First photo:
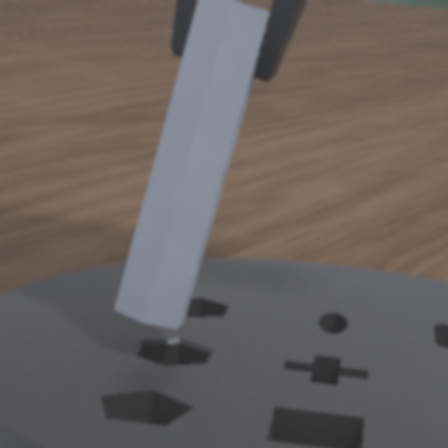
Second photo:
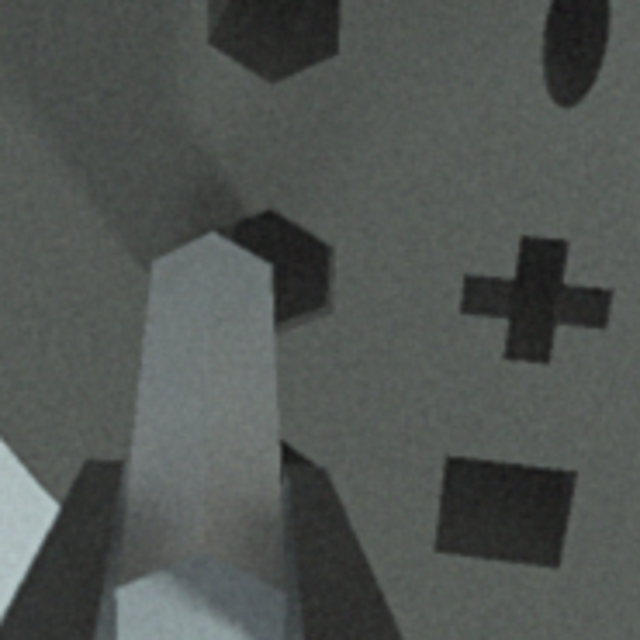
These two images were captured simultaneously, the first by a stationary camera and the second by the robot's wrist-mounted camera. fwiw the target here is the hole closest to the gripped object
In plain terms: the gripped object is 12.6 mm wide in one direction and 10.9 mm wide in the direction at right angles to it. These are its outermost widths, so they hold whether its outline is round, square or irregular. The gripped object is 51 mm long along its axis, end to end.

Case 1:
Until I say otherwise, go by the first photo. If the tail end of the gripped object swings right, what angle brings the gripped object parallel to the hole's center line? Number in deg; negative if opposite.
-12

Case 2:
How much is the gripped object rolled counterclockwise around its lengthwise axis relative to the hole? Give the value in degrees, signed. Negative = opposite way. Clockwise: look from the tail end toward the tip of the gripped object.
-1

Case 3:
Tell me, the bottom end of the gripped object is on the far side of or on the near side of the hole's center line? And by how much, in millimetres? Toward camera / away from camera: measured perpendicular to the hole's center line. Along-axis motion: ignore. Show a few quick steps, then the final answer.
The first photo: tip at (149, 316), hole at (172, 351)
The second photo: tip at (210, 294), hole at (267, 273)
Let g be the gap along the axis, d the offset away from the first photo's camera, and s the offset to the right in the first photo
s ≈ -4.3 mm
In the first photo it looks 5.5 mm out along the axis: 0.94 g + 0.33 d = 5.5
In the second photo it looks 3.5 mm out along the axis: 0.54 g - 0.77 d - 0.33 s = 3.5
Solving: g = 5.5 mm, d = 1.1 mm
Final answer: Far side, 1.1 mm

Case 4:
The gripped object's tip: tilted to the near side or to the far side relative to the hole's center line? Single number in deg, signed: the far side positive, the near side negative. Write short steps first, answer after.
If it were straight, the gripped object would be seen about 72° from end-on
It's seen about 78° from end-on
Its tail end leans 78 - 72 = 6° to the far side, so its tip points to the near side
Final answer: -6

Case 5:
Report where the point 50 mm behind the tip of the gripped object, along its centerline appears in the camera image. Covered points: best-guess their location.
(235, 7)

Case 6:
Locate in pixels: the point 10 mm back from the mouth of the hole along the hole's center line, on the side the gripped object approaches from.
(177, 293)

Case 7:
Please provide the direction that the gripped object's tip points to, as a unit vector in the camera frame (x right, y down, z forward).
[-0.27, 0.92, 0.29]

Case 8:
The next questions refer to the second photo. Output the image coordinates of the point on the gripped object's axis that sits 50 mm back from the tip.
(200, 624)

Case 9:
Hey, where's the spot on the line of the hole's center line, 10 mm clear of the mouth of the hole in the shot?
(248, 331)

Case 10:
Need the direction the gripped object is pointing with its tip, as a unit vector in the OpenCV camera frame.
[0.01, -0.54, 0.84]

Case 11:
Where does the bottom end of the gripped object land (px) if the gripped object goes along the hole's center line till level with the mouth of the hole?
(222, 264)

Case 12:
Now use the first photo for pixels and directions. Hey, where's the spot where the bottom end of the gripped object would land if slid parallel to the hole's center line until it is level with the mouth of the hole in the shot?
(147, 347)

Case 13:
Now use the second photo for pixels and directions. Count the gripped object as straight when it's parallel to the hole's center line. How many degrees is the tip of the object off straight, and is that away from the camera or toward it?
10°, away from the camera

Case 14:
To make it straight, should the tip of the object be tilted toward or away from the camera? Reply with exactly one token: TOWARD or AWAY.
TOWARD
